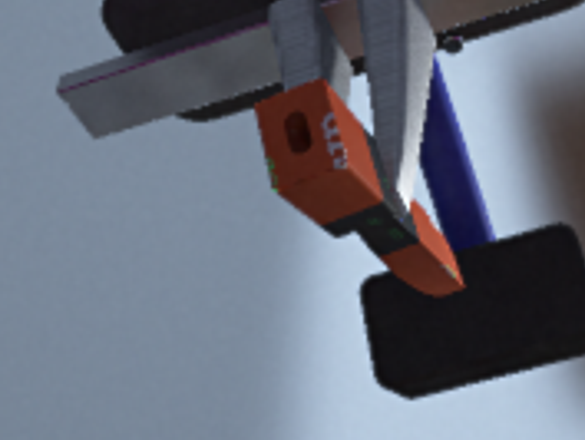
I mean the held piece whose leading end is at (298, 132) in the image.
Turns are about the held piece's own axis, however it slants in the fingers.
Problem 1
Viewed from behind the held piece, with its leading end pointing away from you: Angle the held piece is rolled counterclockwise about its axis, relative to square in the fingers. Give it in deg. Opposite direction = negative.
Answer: -6
